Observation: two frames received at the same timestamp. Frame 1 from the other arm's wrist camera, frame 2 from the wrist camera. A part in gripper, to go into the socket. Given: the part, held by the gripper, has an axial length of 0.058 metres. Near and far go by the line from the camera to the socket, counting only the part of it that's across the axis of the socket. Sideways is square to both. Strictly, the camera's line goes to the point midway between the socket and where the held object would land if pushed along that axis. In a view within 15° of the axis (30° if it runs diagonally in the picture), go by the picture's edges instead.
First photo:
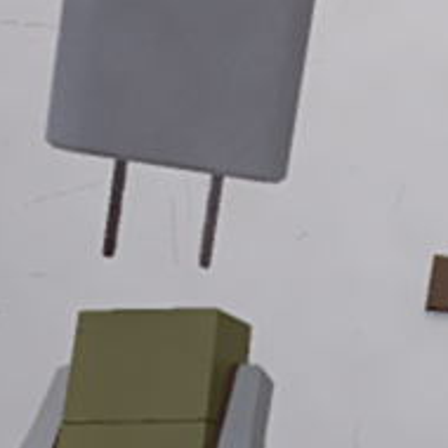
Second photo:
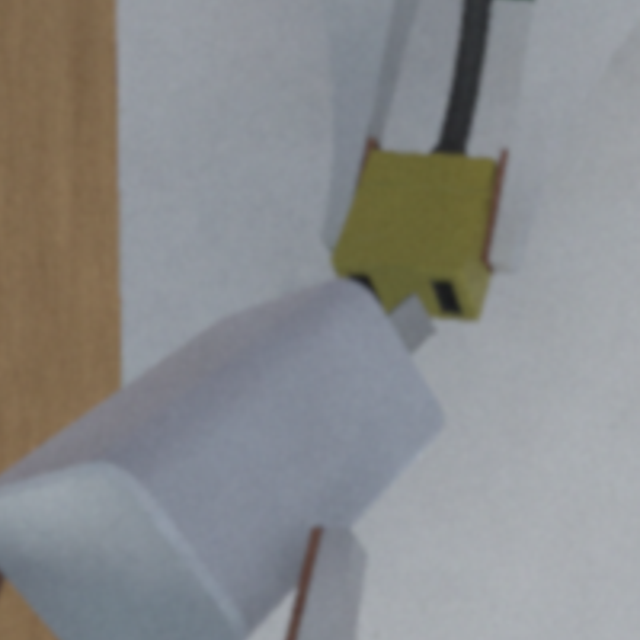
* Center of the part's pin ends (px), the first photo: (157, 259)
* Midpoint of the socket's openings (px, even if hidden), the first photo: (169, 317)
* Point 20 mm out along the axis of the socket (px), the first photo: (184, 194)
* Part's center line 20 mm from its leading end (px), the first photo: (176, 128)
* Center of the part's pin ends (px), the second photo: (391, 322)
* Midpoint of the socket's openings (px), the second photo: (405, 294)
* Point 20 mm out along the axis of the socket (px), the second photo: (370, 403)
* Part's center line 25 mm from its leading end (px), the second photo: (286, 413)
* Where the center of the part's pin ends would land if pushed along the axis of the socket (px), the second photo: (405, 278)
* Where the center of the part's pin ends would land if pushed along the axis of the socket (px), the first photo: (150, 311)
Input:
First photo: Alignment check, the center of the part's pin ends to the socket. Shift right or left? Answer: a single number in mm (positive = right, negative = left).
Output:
+2.6
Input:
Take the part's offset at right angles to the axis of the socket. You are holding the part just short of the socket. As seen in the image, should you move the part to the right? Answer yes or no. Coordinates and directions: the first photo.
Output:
Yes
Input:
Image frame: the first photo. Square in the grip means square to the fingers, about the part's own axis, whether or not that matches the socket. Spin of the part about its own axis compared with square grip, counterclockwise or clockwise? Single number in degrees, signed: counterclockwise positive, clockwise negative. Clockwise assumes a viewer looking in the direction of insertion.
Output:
+25
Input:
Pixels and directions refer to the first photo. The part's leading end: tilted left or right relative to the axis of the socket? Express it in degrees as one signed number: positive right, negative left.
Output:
-1
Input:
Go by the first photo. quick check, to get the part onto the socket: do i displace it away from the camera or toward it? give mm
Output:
away from the camera, 2.9 mm
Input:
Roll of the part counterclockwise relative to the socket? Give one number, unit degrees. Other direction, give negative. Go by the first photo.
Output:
+29
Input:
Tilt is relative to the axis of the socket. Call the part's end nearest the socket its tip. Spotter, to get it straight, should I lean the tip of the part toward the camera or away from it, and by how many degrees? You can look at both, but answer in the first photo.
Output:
Toward the camera, 26°
